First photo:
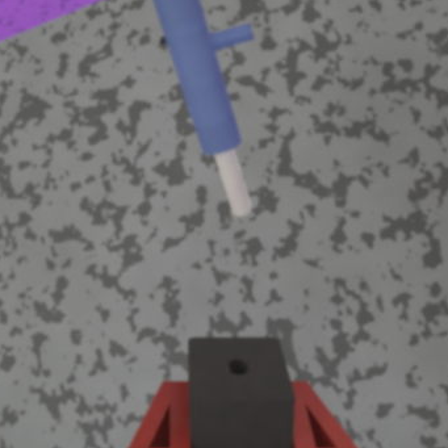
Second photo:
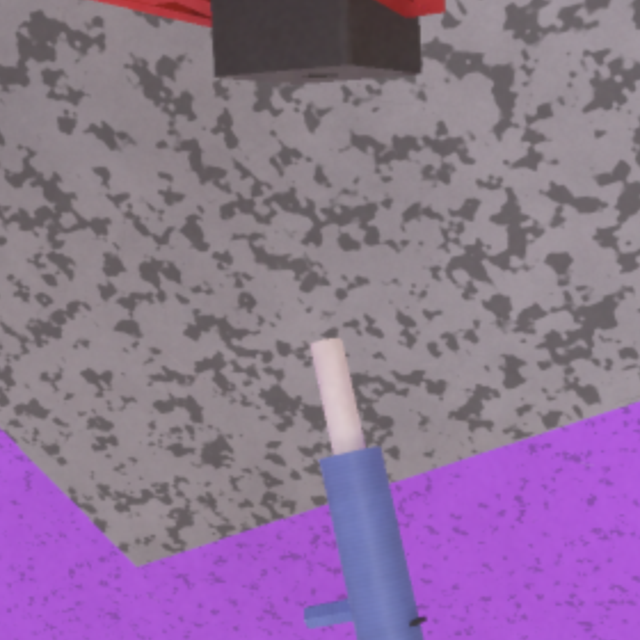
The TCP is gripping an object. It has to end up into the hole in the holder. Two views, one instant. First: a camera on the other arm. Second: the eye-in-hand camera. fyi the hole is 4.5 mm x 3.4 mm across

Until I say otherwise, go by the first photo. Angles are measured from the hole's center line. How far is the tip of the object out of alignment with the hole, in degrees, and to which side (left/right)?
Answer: 16 degrees, right
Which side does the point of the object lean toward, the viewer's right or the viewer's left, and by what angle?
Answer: The viewer's right, 16°
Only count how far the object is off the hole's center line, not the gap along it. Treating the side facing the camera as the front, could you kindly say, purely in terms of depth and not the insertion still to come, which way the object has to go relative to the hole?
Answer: Toward the back
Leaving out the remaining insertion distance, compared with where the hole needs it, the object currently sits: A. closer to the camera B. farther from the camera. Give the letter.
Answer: A
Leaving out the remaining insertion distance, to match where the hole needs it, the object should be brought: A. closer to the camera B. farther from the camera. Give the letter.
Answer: B
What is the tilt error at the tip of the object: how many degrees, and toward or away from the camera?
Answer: 12° away from the camera
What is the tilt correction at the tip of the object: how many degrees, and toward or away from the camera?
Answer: 12° toward the camera
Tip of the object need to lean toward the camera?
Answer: Yes
